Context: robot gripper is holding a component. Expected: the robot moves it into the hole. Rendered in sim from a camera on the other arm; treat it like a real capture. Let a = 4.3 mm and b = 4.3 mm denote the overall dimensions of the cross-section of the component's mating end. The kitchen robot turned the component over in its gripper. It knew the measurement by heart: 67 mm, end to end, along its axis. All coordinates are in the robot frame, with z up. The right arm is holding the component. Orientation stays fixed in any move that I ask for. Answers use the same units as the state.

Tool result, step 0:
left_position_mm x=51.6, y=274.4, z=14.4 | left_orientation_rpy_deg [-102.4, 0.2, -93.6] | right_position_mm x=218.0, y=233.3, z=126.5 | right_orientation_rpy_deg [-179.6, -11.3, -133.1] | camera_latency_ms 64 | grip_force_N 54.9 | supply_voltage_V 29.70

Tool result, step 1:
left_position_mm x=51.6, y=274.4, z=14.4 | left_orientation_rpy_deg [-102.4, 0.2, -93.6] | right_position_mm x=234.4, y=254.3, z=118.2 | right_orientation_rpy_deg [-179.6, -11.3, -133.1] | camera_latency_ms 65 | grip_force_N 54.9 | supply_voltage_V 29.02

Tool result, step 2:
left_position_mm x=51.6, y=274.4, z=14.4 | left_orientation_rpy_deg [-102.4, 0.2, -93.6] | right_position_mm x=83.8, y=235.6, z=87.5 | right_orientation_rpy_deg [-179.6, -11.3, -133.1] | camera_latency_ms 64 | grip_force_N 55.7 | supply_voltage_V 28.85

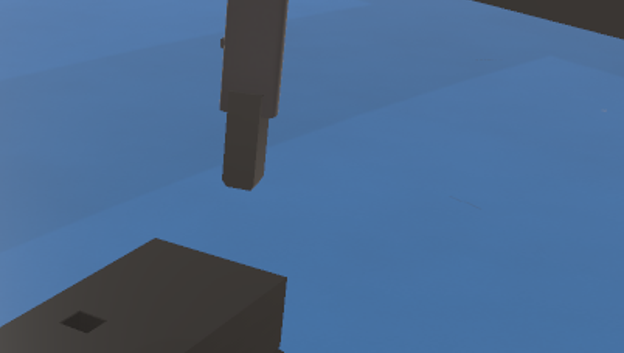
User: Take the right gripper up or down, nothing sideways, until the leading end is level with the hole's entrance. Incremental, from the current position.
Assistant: x=0.0, y=0.0, z=-19.8

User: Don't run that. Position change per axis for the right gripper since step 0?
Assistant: x=-134.2, y=2.3, z=-39.0
